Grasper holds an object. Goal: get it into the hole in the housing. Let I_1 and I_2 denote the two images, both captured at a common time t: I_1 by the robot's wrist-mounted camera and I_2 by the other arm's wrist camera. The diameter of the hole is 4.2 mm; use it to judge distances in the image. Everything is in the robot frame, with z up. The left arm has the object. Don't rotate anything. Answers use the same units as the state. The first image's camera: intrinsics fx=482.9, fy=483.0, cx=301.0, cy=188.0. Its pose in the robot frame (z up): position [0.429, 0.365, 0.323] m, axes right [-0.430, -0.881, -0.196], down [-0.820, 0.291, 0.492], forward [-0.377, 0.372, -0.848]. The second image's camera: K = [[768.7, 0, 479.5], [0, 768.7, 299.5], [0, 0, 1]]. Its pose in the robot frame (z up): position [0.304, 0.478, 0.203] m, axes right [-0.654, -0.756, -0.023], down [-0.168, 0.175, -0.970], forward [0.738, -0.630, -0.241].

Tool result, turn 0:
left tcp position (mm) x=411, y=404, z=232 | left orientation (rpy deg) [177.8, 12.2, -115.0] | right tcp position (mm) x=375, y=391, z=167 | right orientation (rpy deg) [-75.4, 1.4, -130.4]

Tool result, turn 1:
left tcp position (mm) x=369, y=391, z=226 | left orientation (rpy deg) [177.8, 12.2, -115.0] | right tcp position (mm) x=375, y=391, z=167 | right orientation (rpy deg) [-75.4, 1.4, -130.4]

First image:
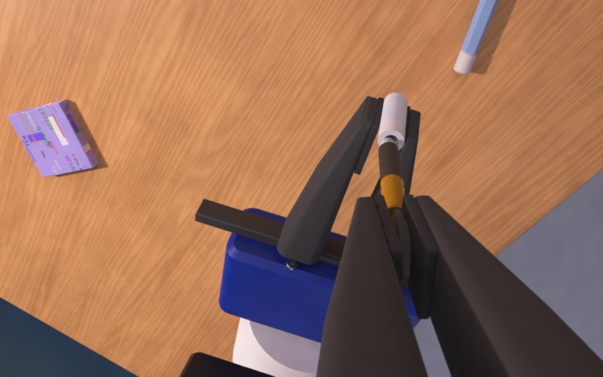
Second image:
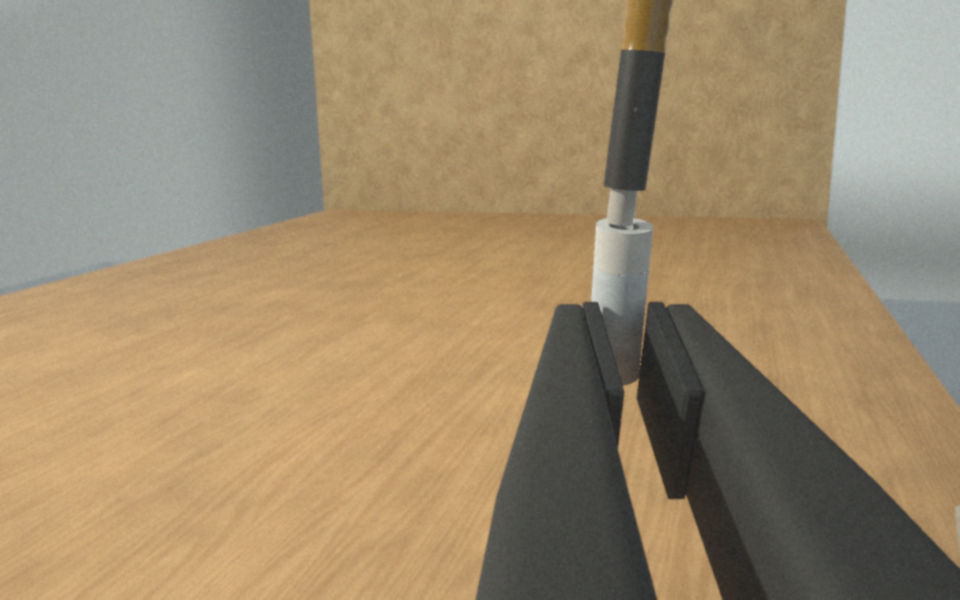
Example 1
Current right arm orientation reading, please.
[-75.4, 1.4, -130.4]

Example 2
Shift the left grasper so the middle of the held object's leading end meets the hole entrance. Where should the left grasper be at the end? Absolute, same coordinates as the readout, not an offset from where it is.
x=369, y=390, z=226

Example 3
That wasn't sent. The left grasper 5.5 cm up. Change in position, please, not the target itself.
x=0, y=0, z=55
